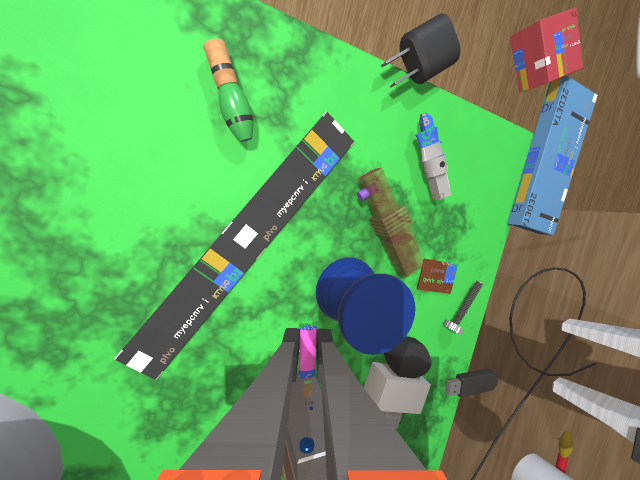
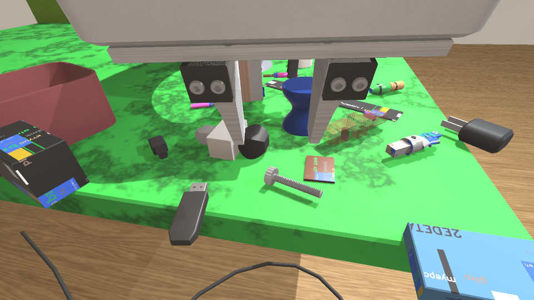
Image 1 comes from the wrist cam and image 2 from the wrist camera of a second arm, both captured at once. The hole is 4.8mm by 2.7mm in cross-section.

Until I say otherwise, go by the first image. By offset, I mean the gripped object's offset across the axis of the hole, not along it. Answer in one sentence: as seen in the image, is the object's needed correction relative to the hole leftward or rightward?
Its needed correction is rightward.
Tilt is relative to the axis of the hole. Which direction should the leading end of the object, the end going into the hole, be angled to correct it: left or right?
right
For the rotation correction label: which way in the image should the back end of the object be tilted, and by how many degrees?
Left, 2.4°
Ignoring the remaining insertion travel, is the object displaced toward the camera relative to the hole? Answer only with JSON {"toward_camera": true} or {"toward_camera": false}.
{"toward_camera": false}
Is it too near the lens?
No
